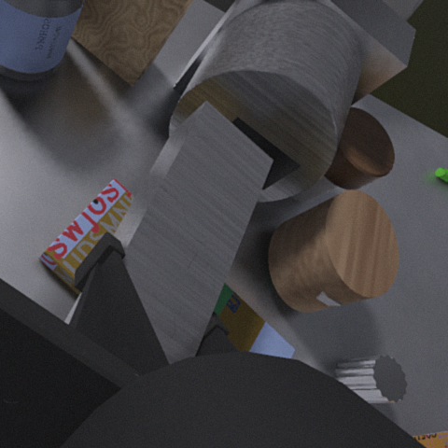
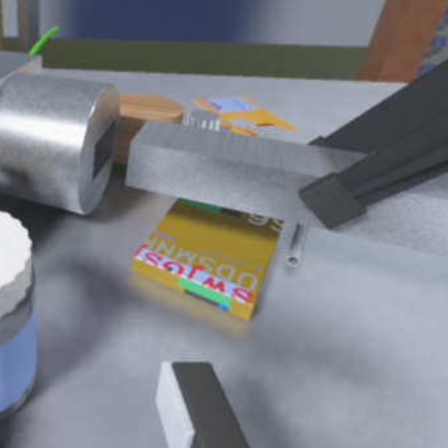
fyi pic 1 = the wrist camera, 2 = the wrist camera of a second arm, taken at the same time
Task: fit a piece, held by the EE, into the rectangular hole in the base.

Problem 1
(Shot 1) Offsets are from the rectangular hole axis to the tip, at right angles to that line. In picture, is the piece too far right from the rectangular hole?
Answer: No
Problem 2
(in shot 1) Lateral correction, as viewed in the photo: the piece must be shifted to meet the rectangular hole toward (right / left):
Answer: Right
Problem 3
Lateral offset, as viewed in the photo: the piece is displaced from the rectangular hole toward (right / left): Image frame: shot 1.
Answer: Left
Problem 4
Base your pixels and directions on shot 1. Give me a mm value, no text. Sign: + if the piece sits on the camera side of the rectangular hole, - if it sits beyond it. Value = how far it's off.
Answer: 20.2
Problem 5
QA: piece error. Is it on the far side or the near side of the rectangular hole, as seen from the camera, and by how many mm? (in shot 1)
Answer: Near side, 20.2 mm
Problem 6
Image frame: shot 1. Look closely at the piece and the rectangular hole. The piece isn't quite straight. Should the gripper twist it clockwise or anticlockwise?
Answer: anticlockwise
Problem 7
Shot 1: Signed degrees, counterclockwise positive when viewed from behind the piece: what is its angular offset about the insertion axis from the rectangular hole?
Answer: -4.4
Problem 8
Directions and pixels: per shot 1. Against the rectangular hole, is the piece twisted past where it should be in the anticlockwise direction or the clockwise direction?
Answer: clockwise
